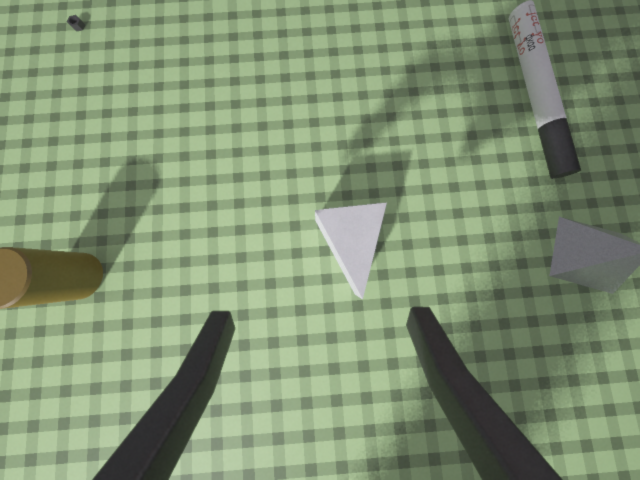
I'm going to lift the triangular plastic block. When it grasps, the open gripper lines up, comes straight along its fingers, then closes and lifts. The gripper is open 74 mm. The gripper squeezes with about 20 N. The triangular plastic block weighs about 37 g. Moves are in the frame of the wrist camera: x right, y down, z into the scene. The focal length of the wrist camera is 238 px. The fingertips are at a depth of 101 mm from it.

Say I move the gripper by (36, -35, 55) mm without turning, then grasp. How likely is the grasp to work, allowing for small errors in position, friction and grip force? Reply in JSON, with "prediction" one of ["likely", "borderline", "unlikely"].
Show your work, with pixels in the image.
Open fingertips: (319, 238) and (432, 236)
Their height above the table: 22 mm
Way in: clear.
The fingers overlap it by 18 mm from their tips.
Width at the pads: 32 mm
Once gripped, the pads press on it about 20° from head-on.
Weight: about 37 g
Center of mass: (351, 239)
The pads can hold that.
Answer: {"prediction": "likely"}

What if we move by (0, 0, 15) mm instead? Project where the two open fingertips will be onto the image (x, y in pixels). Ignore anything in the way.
(244, 309) and (396, 306)

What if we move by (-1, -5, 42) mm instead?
(257, 288) and (380, 286)

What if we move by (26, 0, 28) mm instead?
(300, 303) and (437, 300)

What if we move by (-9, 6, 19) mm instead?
(228, 320) and (375, 317)

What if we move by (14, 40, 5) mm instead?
(268, 406) and (435, 403)

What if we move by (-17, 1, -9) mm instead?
(179, 332) and (372, 328)

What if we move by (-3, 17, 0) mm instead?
(225, 361) and (400, 357)
